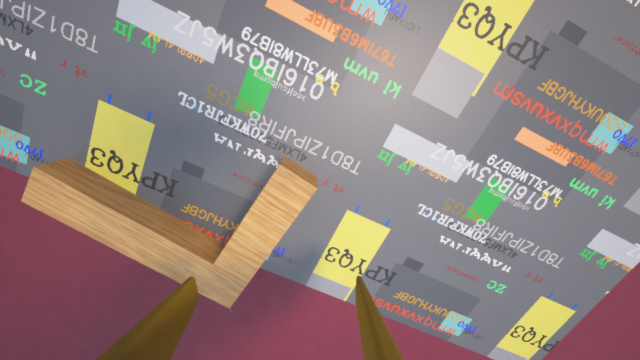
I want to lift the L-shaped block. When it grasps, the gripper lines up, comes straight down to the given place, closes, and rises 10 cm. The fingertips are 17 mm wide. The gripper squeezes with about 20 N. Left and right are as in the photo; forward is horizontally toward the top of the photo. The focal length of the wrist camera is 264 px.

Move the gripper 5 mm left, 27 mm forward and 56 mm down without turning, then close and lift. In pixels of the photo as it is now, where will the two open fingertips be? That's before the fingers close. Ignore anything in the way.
[218, 203] and [340, 202]

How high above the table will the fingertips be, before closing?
9 mm

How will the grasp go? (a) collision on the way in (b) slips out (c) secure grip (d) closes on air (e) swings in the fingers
c

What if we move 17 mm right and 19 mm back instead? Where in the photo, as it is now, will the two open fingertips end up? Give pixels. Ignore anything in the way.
[231, 315] and [384, 314]

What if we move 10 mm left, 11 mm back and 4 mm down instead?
[185, 299] and [336, 298]

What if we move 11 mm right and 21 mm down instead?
[229, 264] and [369, 264]

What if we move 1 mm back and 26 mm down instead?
[215, 261] and [350, 261]

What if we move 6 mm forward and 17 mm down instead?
[208, 260] and [352, 259]

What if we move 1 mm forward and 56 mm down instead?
[230, 234] and [346, 233]

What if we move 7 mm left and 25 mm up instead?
[157, 326] and [346, 326]
